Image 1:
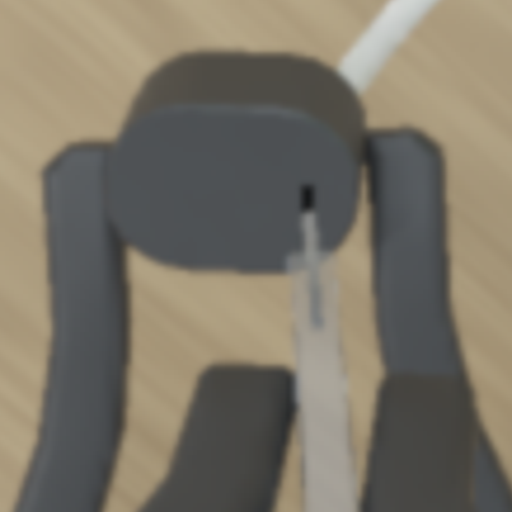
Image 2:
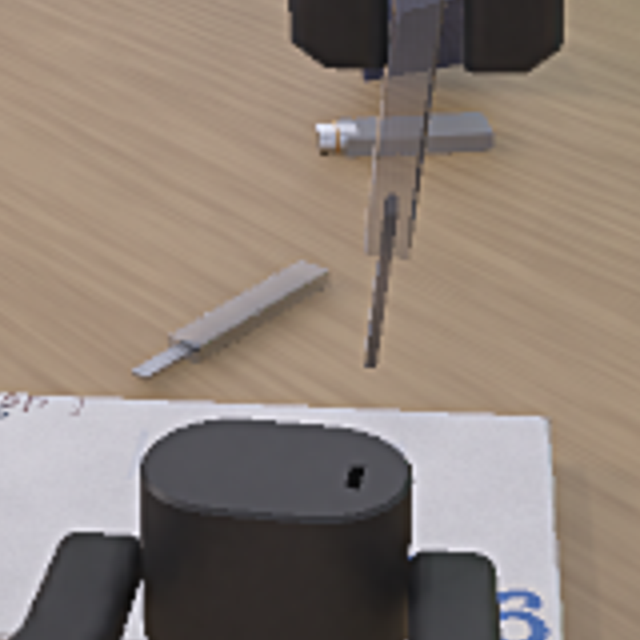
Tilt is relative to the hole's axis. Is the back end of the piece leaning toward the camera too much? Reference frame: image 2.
Yes
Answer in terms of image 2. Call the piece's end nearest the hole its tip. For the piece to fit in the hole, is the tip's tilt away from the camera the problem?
Yes
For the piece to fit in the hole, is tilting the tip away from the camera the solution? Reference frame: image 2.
No
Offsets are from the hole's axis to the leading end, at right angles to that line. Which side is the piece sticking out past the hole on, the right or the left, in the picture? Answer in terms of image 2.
right
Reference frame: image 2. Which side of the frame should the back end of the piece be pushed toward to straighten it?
Left
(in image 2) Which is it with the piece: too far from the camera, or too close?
Too far from the camera, 2 mm.
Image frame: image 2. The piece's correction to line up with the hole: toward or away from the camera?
Toward
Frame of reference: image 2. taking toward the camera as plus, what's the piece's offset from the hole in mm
-2 mm
